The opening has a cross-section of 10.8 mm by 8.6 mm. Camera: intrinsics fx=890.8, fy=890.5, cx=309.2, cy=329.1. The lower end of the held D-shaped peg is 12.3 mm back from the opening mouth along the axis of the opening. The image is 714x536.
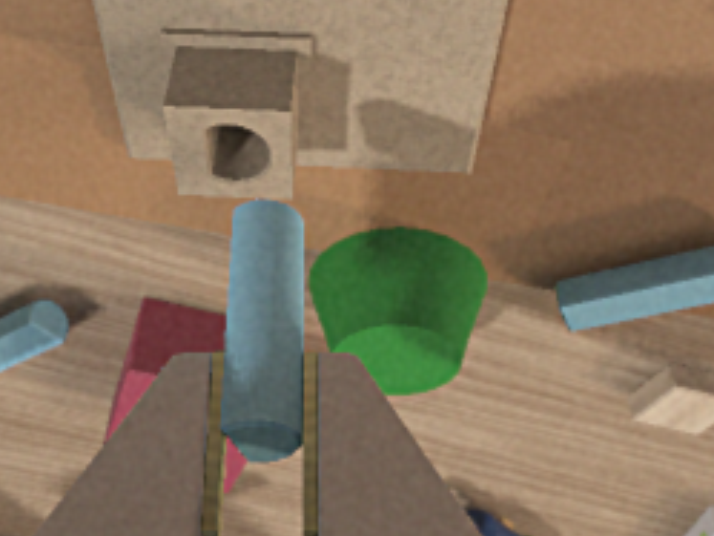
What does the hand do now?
Swing the held D-shaped peg's back end 4 deg left, pivoting on its leading end. Roll it 17 deg clockwise, as seen from its back end. Move the held D-shaped peg 0.006 m left and 0.001 m away from the camera. Then push it straight in.

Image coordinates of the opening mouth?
x=231, y=155

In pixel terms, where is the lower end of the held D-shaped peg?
x=265, y=222

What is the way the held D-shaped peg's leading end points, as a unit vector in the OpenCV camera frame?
[0.00, -0.83, 0.55]

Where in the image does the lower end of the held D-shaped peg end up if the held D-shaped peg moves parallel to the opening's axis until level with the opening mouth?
x=273, y=155

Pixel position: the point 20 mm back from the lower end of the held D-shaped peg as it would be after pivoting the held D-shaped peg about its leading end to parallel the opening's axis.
x=250, y=348
